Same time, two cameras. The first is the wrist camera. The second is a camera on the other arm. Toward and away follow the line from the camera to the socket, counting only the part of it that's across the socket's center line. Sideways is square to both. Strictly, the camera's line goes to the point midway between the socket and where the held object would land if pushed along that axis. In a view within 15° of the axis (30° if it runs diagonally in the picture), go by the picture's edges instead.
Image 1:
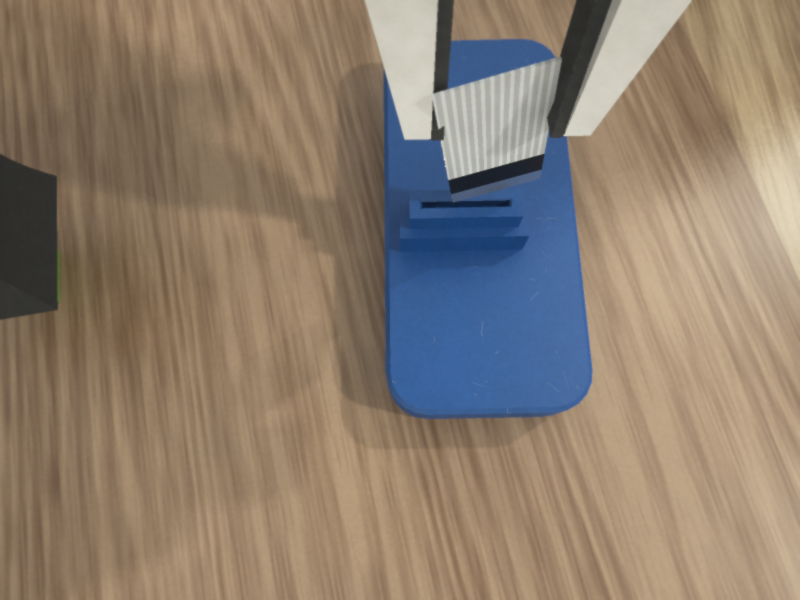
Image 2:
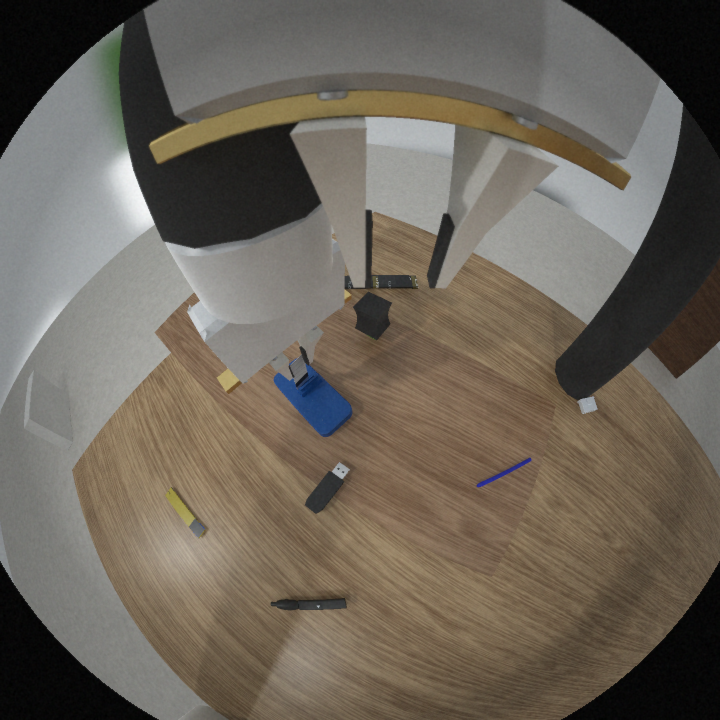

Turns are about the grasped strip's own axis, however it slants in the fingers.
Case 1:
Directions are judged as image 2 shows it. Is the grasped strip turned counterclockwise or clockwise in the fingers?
Counterclockwise
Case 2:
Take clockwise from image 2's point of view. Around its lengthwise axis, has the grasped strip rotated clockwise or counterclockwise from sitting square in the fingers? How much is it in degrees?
Counterclockwise, 12 degrees
